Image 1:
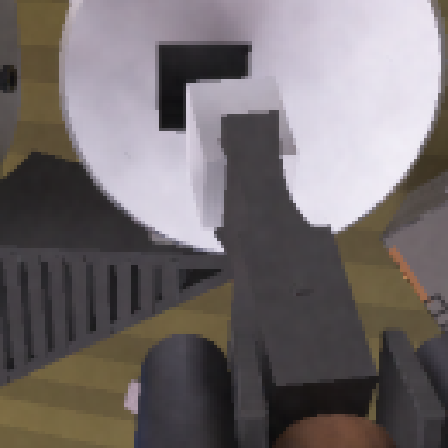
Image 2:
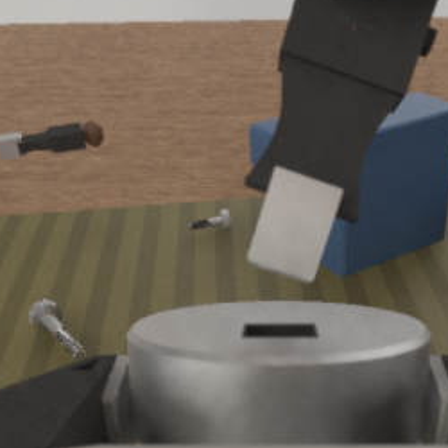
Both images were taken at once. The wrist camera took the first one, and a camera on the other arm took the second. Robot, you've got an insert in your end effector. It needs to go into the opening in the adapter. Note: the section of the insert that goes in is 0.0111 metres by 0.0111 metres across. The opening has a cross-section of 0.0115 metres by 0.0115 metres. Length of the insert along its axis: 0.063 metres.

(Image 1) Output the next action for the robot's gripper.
Swing the insert's tail end 7.3° to the left and 19.0° toward the viewer, pivoting on its tip. Move the insert 3.0 mm to the left. Then guide it straight in.

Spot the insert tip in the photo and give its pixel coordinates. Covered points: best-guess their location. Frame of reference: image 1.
(227,112)

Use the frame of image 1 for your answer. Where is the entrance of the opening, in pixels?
(203,88)

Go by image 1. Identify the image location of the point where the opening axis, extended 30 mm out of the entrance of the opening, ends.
(206,183)

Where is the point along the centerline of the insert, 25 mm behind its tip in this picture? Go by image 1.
(265,254)

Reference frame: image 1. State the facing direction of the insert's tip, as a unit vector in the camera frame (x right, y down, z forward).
[-0.15, -0.79, 0.59]

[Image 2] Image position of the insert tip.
(278,272)

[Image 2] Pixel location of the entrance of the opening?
(279,330)

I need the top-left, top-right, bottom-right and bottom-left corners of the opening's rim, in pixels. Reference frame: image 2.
(246,323), (312,323), (316,337), (243,337)

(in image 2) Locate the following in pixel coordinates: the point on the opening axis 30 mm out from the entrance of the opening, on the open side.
(279,134)

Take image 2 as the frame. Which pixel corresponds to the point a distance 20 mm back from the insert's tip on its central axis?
(317,152)

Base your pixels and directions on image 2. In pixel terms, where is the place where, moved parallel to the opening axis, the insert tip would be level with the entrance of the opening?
(278,326)

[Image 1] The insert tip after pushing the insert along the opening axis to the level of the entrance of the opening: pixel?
(225,87)
